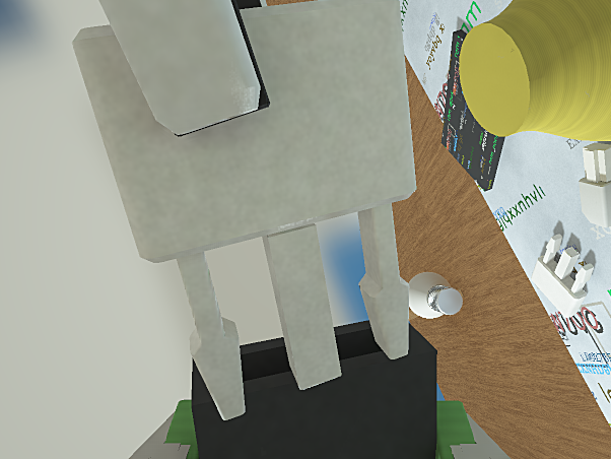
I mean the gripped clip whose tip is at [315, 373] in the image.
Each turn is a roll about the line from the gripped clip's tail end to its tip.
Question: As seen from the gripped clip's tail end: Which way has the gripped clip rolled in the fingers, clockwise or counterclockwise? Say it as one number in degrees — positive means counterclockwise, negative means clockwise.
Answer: 22.6
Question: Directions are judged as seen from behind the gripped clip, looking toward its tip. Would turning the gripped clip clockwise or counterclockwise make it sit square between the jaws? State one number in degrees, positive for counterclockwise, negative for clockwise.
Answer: -22.6
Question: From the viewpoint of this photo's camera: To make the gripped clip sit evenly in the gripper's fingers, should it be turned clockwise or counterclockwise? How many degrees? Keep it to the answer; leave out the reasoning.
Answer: Clockwise, 22.6 degrees
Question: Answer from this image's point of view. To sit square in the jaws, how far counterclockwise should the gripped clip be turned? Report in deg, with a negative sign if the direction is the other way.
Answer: -22.6
